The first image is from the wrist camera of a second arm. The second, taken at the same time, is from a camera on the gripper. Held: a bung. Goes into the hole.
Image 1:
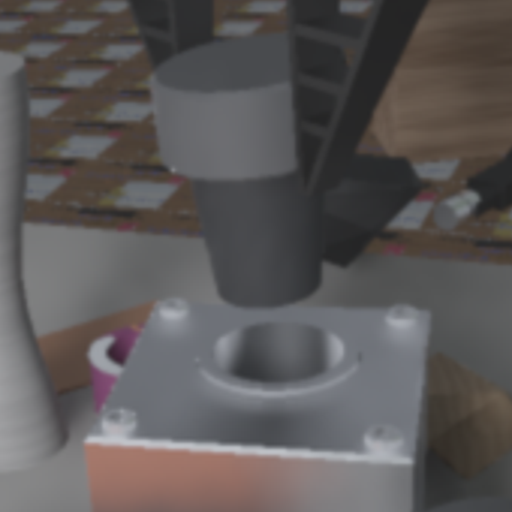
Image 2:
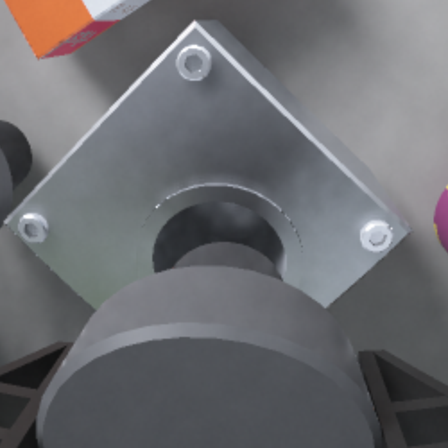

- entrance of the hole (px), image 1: (277, 351)
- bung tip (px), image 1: (269, 284)
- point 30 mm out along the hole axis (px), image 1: (273, 211)
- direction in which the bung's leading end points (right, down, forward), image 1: [0.17, 0.86, 0.49]
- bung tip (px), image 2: (225, 296)
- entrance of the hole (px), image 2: (218, 263)
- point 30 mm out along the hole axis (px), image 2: (203, 346)
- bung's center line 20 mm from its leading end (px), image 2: (219, 354)
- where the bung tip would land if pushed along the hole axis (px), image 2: (230, 263)
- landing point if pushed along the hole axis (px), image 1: (270, 347)
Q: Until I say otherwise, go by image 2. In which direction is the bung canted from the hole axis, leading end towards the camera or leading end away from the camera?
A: away
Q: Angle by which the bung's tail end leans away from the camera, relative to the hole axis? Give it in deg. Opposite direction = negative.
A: -4
